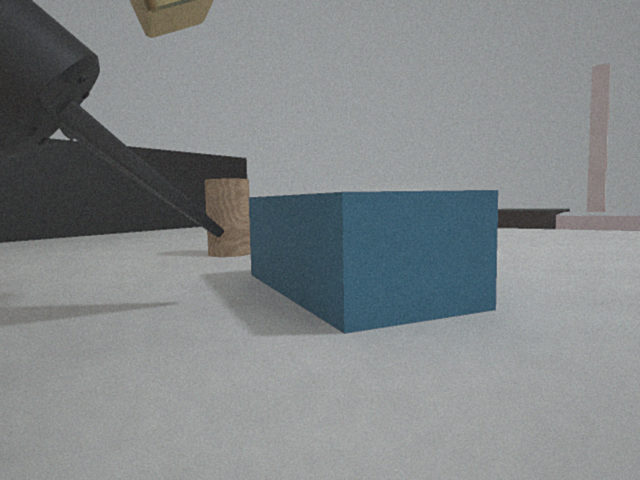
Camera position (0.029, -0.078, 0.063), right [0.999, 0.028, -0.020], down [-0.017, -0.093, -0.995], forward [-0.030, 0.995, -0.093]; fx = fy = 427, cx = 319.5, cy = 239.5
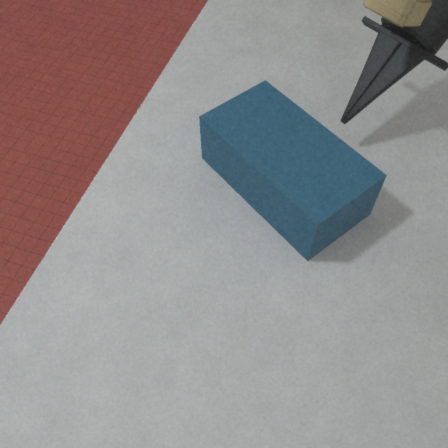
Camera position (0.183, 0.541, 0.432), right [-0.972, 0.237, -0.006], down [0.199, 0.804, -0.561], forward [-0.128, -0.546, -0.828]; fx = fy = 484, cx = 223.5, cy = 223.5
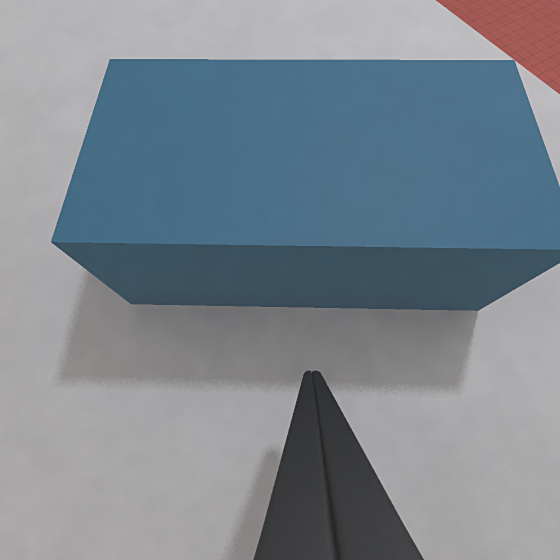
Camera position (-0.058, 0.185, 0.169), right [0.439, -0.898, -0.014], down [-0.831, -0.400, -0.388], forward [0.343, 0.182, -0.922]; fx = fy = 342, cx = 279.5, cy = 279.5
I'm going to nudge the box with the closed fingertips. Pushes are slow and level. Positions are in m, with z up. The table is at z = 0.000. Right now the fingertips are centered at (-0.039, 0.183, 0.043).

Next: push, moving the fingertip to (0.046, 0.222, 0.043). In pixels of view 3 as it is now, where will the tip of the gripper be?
(309, 167)

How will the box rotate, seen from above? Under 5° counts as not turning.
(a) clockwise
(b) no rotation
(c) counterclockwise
b

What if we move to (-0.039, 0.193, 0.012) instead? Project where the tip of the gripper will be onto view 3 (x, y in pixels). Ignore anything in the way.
(286, 375)

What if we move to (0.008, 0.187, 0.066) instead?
(360, 234)

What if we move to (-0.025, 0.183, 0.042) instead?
(327, 340)
